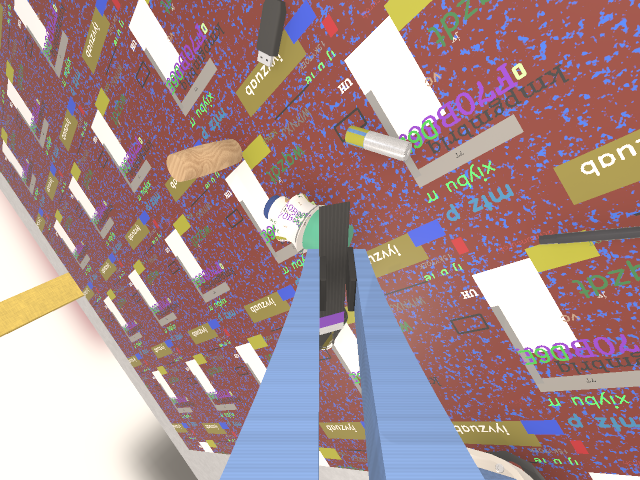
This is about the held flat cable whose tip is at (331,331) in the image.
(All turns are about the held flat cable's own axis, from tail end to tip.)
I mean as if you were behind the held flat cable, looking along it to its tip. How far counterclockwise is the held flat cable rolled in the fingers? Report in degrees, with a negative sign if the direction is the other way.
20
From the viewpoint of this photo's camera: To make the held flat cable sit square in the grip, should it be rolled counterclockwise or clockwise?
Clockwise
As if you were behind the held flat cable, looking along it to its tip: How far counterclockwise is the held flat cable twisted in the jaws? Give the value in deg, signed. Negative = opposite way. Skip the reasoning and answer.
20
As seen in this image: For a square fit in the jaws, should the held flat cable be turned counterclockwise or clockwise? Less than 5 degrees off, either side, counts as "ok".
Clockwise
